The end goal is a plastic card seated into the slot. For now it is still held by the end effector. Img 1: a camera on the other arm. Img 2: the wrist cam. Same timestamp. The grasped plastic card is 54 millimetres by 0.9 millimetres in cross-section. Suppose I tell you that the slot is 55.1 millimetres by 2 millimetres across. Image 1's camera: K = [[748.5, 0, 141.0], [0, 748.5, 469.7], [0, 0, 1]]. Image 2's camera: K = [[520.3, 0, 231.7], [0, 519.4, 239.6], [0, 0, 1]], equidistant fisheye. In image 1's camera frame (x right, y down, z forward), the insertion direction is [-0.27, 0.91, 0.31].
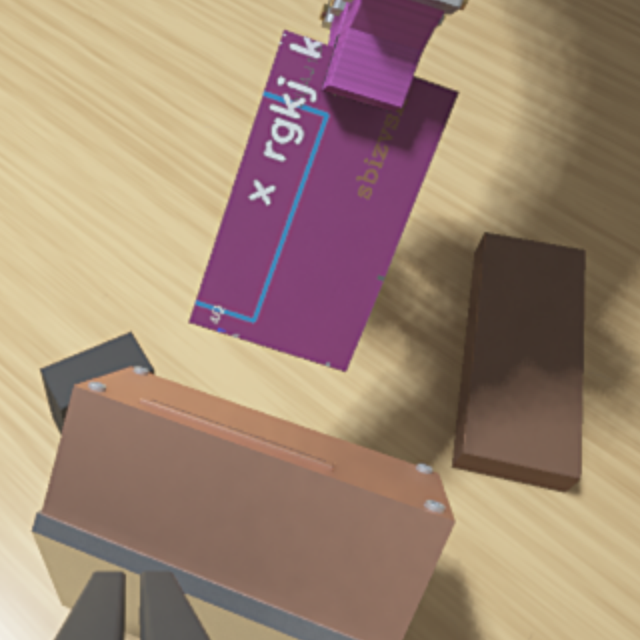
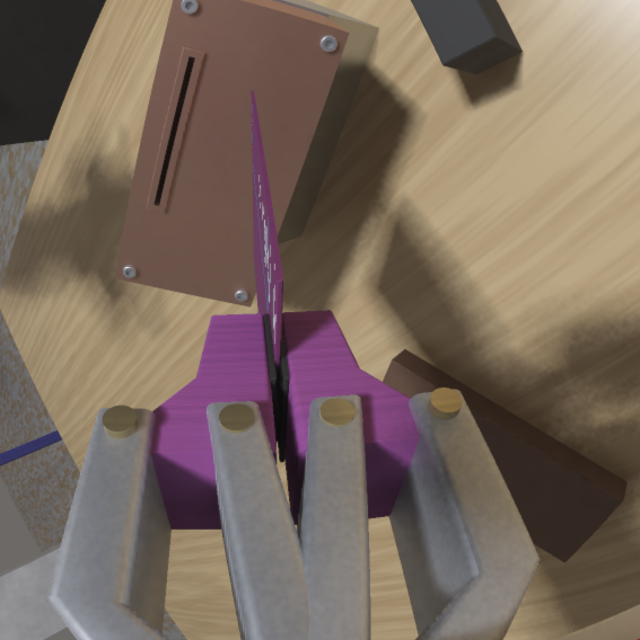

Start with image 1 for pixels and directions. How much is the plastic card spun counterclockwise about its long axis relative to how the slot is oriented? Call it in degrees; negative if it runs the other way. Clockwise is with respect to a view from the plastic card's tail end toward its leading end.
17
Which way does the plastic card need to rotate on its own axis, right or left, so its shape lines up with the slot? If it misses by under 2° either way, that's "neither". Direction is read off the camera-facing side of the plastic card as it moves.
left
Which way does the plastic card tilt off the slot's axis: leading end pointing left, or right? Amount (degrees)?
left, 1°
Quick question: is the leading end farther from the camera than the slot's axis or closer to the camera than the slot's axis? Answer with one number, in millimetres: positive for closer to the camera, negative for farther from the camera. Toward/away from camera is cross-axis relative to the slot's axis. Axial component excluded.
-27
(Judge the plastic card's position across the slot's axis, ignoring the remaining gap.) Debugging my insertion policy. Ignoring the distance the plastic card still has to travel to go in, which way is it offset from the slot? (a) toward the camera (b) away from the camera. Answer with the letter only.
b
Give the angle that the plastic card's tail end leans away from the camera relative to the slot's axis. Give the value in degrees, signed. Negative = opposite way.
0
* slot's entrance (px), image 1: (236, 429)
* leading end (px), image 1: (267, 348)
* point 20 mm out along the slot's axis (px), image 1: (258, 365)
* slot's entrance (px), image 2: (172, 135)
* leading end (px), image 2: (253, 177)
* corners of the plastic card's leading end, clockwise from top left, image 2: (250, 95), (254, 95), (256, 248), (253, 248)
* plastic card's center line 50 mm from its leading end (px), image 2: (263, 278)
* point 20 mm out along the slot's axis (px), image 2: (166, 158)
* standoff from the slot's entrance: 23 mm
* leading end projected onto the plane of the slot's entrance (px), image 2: (250, 149)
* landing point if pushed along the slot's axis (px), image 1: (245, 413)
